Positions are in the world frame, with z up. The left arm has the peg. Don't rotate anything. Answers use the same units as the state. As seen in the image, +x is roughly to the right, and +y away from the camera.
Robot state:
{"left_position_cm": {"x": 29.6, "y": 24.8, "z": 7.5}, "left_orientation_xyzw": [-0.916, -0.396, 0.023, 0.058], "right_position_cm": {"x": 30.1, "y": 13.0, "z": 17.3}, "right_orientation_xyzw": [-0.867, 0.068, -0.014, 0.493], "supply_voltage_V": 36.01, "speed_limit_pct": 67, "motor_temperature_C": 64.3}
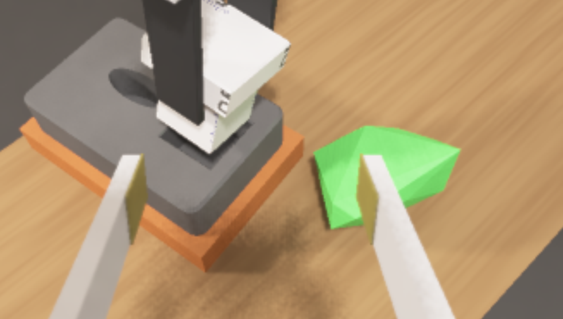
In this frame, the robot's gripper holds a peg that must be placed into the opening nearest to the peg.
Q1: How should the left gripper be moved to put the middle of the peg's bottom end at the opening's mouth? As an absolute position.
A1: {"x": 29.6, "y": 24.8, "z": 6.5}

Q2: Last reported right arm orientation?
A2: [-0.867, 0.068, -0.014, 0.493]
